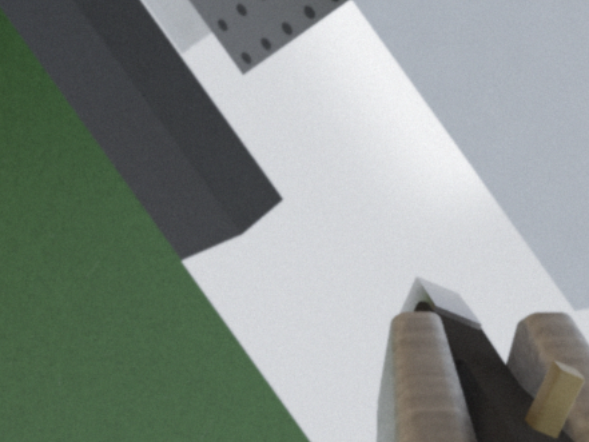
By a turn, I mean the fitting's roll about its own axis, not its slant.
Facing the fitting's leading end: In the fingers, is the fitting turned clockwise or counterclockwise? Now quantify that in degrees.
Counterclockwise, 22.8 deg
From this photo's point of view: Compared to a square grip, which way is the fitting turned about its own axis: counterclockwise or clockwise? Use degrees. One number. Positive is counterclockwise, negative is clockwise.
-22.8
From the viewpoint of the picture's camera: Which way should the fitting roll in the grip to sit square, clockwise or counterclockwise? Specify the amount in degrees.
Counterclockwise, 22.8 deg
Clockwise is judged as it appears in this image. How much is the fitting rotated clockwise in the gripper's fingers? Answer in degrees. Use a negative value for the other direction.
22.8
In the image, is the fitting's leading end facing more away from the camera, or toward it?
Away
